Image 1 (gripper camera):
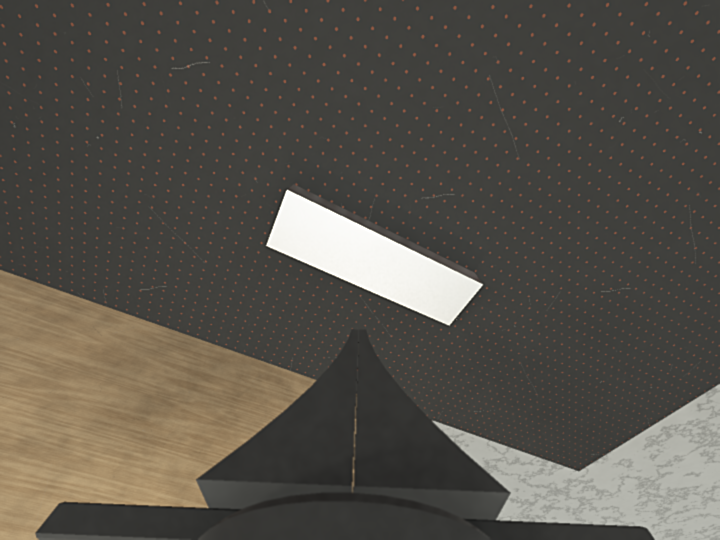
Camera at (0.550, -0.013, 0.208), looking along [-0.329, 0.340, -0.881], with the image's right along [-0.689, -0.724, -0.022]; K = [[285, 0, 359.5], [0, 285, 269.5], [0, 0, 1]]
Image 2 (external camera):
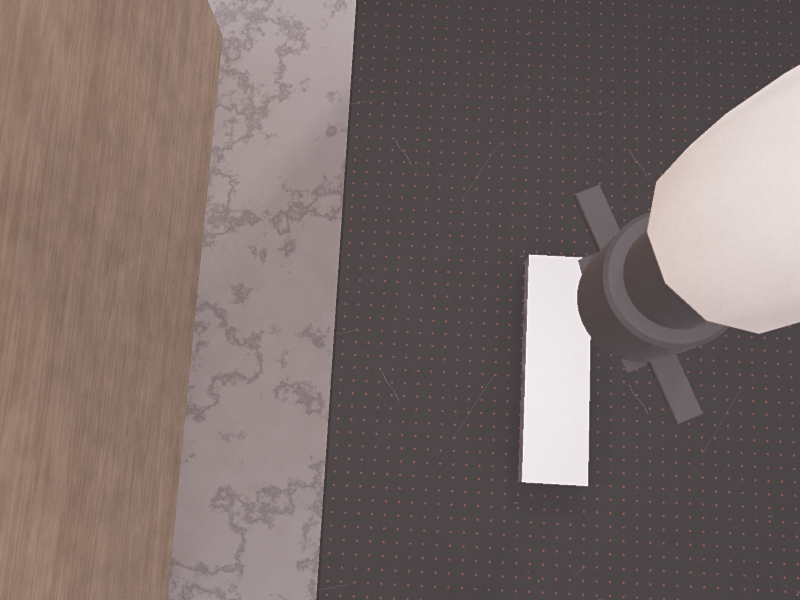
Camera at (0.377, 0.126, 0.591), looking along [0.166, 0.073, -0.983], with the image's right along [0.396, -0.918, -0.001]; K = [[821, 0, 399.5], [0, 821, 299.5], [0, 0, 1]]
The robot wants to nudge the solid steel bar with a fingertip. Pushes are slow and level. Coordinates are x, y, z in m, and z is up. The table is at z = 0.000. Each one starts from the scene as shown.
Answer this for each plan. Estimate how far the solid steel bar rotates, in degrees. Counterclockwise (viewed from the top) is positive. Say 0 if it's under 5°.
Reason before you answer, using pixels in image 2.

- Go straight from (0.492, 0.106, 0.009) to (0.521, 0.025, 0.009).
Center of mass: (555, 368)
Path: (490, 312) to (609, 319)
Looking along the push, its line passes 0.038 m left of the center of mass.
Pushing on the left turns it clockwise.
Answer: -40

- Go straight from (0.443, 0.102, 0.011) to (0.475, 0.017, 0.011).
Center of mass: (555, 368)
Path: (468, 377) to (597, 383)
Looking along the push, its line passes 0.009 m right of the center of mass.
Pushing on the right turns it counterclockwise.
Answer: 37

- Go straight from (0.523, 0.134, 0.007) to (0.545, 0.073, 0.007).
Center of mass: (555, 368)
Path: (470, 259) to (558, 264)
Looking along the push, its line passes 0.077 m left of the center of mass.
Pushing on the left turns it clockwise.
Answer: -16

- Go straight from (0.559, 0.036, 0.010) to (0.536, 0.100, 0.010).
Center of mass: (555, 368)
Path: (614, 265) to (520, 260)
Looking along the push, its line passes 0.077 m right of the center of mass.
Pushing on the right turns it counterclockwise.
Answer: 28

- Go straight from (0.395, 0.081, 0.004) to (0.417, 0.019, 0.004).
Center of mass: (555, 368)
Path: (469, 452) to (563, 458)
Looking along the push, its line passes 0.062 m right of the center of mass.
Pushing on the right turns it counterclockwise.
Answer: 22

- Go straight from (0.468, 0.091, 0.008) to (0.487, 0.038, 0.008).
Center of mass: (555, 368)
Path: (496, 351) to (574, 356)
Looking along the push, its line passes 0.010 m left of the center of mass.
Pushing on the left turns it clockwise.
Answer: -28

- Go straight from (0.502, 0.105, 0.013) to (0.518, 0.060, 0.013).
Center of mass: (555, 368)
Path: (497, 299) to (563, 303)
Looking along the push, its line passes 0.047 m left of the center of mass.
Pushing on the left turns it clockwise.
Answer: -19

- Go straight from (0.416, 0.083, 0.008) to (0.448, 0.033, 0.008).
Center of mass: (555, 368)
Path: (479, 423) to (561, 410)
Looking along the push, its line passes 0.029 m right of the center of mass.
Pushing on the right turns it counterclockwise.
Answer: 21
